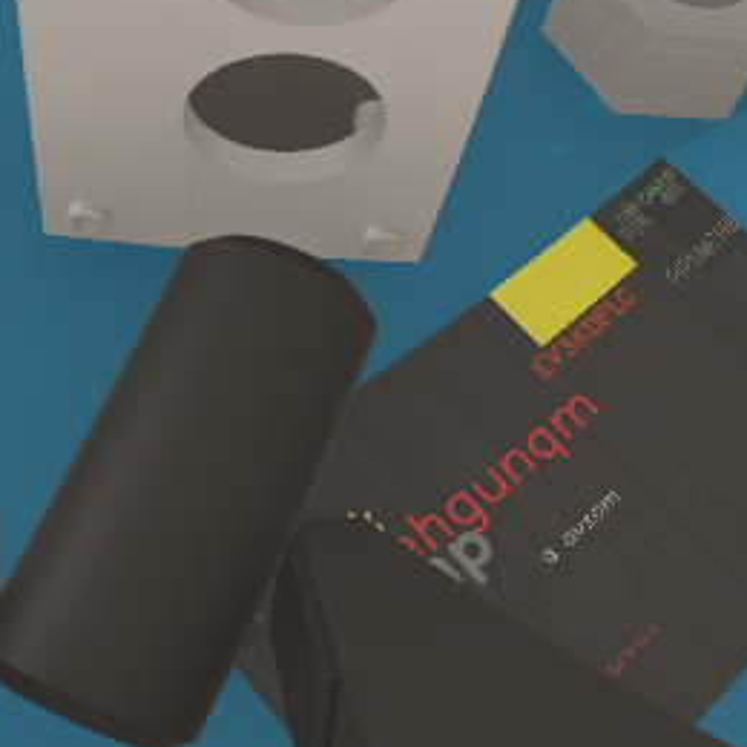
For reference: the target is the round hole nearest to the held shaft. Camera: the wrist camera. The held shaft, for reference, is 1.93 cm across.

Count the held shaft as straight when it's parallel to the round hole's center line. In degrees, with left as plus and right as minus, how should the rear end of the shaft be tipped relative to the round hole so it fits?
-21°
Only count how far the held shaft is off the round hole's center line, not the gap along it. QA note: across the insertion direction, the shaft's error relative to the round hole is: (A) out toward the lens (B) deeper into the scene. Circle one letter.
B
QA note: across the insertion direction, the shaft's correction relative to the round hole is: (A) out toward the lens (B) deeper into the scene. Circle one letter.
A
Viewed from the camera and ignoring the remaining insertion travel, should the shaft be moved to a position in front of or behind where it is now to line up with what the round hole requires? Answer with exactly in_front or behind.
in_front
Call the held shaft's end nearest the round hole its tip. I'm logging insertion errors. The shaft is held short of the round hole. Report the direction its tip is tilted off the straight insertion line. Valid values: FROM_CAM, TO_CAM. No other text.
TO_CAM
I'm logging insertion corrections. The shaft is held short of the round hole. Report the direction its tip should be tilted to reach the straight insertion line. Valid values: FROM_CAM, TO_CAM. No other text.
FROM_CAM
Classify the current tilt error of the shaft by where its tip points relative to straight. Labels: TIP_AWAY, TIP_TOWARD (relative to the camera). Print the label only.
TIP_TOWARD
